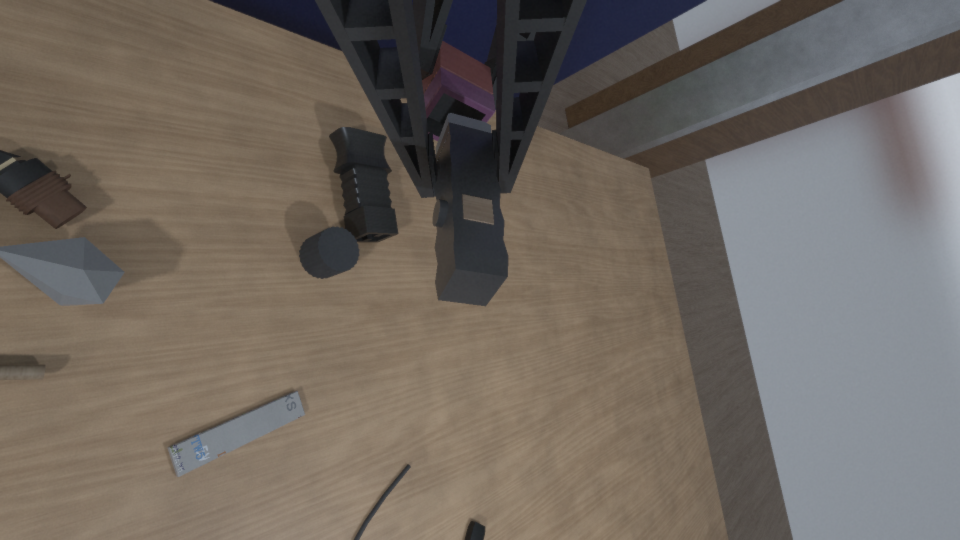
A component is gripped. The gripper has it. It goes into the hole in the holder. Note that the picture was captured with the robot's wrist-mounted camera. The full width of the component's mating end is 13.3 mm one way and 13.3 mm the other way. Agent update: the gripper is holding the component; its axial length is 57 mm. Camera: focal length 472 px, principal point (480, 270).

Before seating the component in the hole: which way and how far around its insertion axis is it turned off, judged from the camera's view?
counterclockwise 13°

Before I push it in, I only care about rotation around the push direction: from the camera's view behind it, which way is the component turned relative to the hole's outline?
Counterclockwise

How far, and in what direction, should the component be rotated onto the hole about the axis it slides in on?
13 degrees clockwise

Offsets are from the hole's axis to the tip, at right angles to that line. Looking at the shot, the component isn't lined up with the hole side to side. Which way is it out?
Right

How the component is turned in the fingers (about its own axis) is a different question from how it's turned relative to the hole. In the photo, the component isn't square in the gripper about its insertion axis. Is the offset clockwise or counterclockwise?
Clockwise

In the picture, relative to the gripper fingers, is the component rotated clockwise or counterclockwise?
It's rotated clockwise.

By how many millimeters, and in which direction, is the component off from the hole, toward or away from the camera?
0.8 mm toward the camera

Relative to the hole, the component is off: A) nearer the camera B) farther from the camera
A

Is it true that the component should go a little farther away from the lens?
Yes
